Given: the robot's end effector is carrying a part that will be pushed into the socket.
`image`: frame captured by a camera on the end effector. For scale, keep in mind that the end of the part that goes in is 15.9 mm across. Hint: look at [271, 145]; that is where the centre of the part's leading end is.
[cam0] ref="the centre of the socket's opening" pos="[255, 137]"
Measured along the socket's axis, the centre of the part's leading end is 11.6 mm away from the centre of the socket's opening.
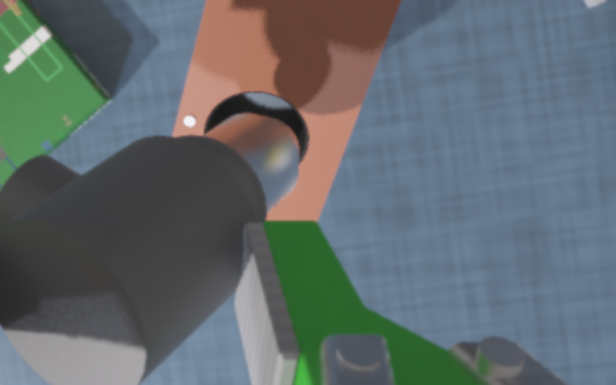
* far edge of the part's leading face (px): [267, 170]
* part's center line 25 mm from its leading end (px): [191, 208]
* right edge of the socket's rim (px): [305, 145]
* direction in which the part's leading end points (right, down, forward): [0.62, -0.39, 0.68]
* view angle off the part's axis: 37 degrees
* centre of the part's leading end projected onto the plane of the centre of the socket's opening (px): [276, 112]
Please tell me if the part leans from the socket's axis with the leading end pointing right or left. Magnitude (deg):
24 degrees right
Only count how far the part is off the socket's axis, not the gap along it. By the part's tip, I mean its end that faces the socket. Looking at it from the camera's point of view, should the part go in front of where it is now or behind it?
behind
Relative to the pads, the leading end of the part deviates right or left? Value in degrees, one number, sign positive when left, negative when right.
-39
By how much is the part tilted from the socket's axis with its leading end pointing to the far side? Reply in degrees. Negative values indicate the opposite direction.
1
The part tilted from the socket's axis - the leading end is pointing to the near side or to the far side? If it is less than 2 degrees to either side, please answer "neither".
neither
